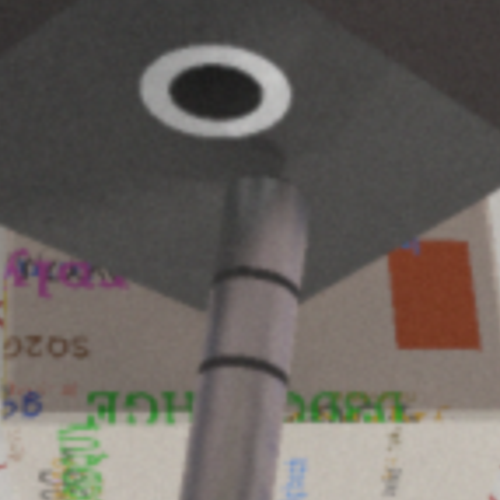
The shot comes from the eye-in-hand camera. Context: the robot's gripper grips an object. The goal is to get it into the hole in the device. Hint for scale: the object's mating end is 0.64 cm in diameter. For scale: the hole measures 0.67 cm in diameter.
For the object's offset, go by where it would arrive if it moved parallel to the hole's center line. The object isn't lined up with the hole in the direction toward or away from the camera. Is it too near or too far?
Too far
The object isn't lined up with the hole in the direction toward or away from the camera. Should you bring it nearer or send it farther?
Nearer
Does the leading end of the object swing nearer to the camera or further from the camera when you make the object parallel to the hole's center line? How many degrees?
3 degrees further
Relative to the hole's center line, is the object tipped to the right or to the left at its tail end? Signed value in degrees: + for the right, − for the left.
-9
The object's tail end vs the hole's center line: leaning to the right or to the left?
Left
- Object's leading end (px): (269, 189)
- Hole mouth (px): (216, 92)
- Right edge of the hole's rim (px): (264, 93)
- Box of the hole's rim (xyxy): [168, 62, 264, 121]
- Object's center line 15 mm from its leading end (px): (246, 357)
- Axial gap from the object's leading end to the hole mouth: 2 mm
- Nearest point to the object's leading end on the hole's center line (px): (218, 118)
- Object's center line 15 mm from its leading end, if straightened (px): (280, 353)
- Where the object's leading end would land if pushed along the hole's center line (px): (267, 165)
